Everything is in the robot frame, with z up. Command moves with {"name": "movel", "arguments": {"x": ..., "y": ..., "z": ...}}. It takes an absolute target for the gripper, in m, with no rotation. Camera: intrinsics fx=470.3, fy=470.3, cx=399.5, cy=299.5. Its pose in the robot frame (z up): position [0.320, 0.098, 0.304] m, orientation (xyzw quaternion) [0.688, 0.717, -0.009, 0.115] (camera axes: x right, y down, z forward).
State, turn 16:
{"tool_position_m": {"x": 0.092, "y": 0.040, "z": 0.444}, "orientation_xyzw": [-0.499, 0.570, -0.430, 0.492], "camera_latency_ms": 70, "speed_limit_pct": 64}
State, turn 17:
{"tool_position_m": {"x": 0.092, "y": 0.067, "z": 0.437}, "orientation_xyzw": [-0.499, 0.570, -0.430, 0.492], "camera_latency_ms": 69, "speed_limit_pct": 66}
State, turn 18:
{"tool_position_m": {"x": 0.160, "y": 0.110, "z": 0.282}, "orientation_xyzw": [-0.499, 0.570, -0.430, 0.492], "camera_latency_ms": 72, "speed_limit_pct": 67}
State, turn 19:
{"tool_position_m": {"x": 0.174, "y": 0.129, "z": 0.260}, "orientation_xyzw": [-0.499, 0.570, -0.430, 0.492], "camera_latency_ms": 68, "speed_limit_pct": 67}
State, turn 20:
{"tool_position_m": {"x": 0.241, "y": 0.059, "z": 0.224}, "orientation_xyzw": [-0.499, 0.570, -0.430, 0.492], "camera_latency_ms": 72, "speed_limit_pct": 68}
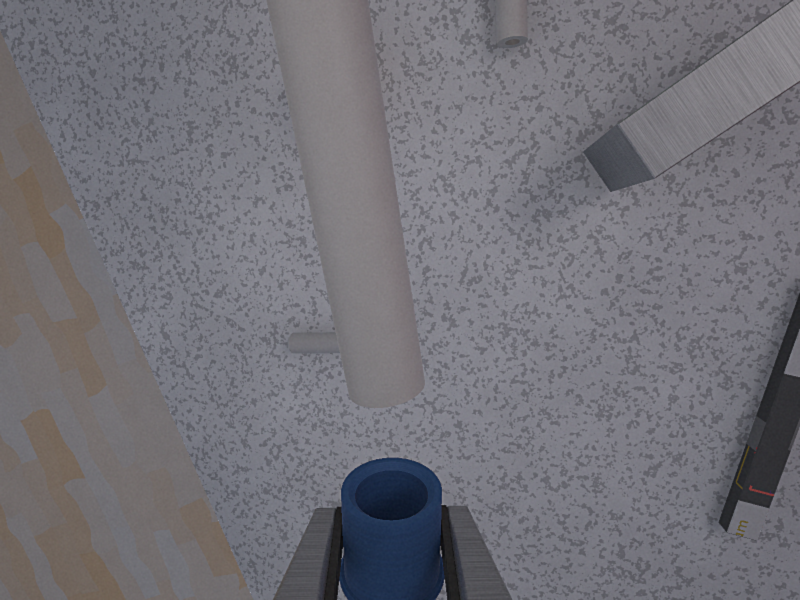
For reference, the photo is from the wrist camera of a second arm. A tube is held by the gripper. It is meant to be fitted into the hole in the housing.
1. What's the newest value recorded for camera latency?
72 ms
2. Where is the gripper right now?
{"x": 0.241, "y": 0.059, "z": 0.224}
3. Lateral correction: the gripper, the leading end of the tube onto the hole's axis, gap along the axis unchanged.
{"name": "movel", "arguments": {"x": 0.241, "y": 0.059, "z": 0.221}}
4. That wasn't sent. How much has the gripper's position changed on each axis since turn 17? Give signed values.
{"x": 0.149, "y": -0.008, "z": -0.213}
